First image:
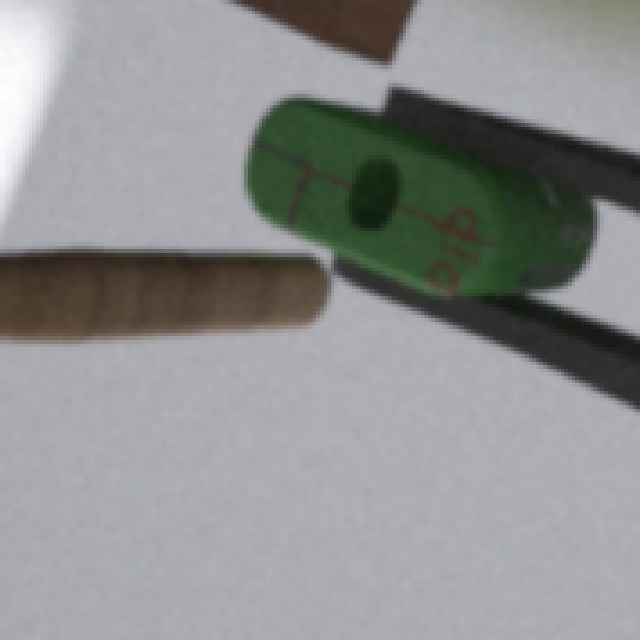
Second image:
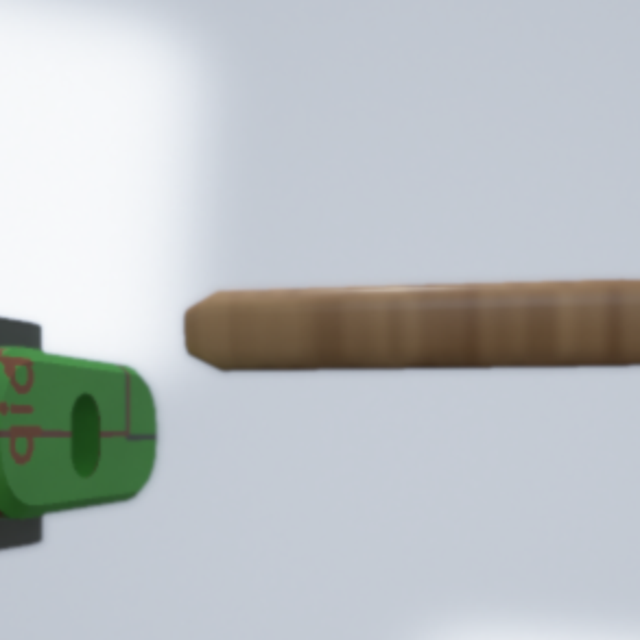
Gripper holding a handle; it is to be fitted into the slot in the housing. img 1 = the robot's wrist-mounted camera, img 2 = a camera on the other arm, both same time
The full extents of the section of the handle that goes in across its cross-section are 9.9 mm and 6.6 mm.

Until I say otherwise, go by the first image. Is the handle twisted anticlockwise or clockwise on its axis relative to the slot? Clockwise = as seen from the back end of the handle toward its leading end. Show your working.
Across its leading end, its midline runs from (313, 312) to (322, 268)
Matched to the slot, that would run from (310, 311) to (324, 269)
So it's rolled about 8° anticlockwise
Answer: anticlockwise
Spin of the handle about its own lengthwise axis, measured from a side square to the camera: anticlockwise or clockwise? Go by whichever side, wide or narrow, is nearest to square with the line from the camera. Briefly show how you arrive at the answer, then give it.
Across its leading end, its midline runs from (313, 312) to (322, 268)
Square to the camera, that would run from (318, 312) to (317, 267)
So it's rolled about 14° clockwise
Answer: clockwise
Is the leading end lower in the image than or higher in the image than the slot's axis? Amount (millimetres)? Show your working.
Leading end at (317, 290), slot at (374, 194)
Gap along the axis ≈ 16.0 mm
Pushed straight in, it lands at (375, 289)
Its miss has a component of 94.5 px toward the bottom of the picture
Scale that way ≈ 7.04 px/mm
Offset = 94.5 / 7.04 = 13.4 mm
Answer: lower, 13.4 mm
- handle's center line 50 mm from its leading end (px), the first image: (71, 295)
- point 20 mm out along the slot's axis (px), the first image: (301, 187)
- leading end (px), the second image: (189, 331)
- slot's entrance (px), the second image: (85, 435)
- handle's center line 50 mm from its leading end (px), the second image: (615, 323)
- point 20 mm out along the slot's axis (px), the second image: (235, 435)
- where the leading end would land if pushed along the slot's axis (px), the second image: (65, 334)
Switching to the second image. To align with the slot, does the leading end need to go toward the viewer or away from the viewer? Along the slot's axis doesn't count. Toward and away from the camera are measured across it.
away
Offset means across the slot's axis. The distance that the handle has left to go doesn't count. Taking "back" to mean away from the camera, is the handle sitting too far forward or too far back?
too far forward
